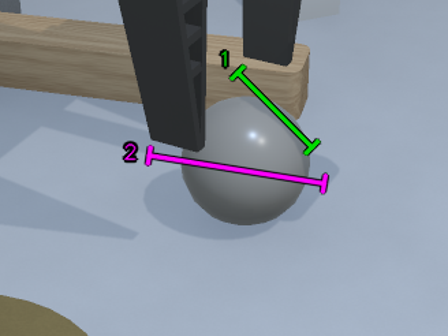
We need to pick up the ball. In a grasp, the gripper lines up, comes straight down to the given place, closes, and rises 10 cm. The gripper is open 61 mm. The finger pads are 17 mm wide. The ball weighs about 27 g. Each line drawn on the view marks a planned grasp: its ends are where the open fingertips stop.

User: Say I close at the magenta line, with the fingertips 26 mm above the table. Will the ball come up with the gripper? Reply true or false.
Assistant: true
